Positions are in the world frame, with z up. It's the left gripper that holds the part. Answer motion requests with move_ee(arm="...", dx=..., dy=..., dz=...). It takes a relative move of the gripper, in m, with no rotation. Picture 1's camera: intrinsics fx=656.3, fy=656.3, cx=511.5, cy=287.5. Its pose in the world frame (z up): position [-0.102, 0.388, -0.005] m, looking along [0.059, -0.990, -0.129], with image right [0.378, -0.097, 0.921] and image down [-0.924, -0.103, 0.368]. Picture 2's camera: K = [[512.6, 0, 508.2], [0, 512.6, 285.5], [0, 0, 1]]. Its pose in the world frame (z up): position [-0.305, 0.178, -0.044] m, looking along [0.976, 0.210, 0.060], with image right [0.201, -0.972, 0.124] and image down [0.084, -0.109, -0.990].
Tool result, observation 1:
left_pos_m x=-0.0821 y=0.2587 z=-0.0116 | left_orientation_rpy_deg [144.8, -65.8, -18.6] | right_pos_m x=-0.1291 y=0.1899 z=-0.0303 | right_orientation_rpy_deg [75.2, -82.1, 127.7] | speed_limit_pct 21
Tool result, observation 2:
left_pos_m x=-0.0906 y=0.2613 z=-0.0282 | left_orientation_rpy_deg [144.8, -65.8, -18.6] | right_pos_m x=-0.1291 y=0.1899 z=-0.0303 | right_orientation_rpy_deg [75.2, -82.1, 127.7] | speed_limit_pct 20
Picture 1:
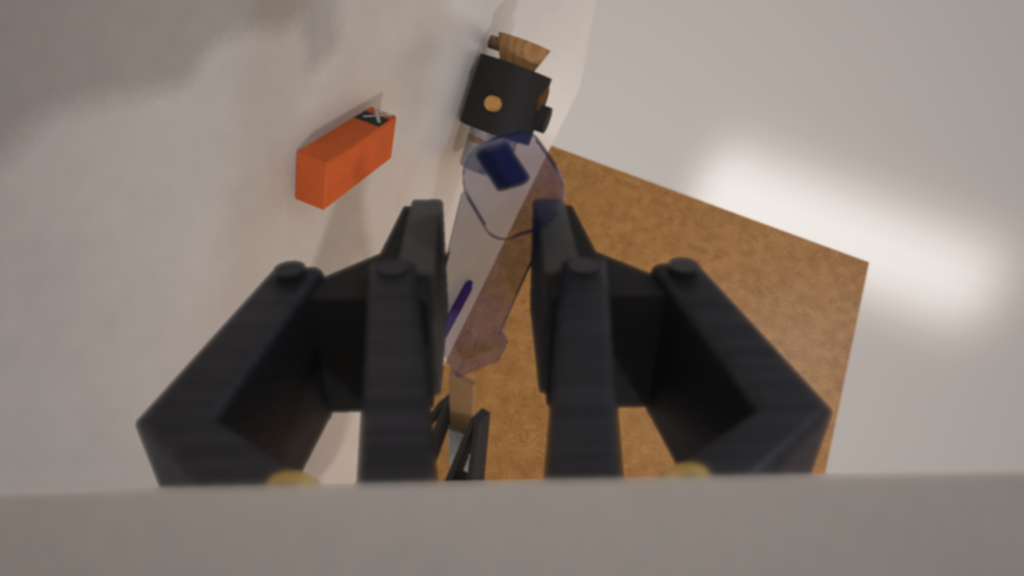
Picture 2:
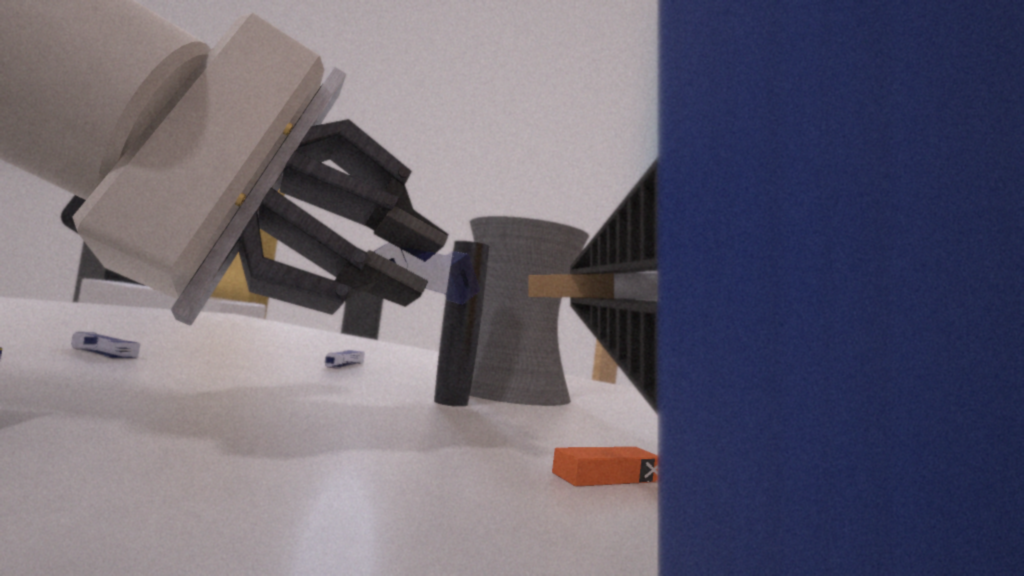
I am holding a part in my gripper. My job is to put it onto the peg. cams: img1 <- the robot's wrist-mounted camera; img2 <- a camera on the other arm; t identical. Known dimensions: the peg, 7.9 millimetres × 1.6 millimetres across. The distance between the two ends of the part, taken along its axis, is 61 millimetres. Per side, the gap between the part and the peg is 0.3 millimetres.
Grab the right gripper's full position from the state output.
x=-0.1291 y=0.1899 z=-0.0303
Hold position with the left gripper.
move_ee(arm="left", dx=0.0000, dy=0.0000, dz=0.0000)
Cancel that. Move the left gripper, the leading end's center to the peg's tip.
move_ee(arm="left", dx=-0.0111, dy=-0.0283, dz=-0.0005)
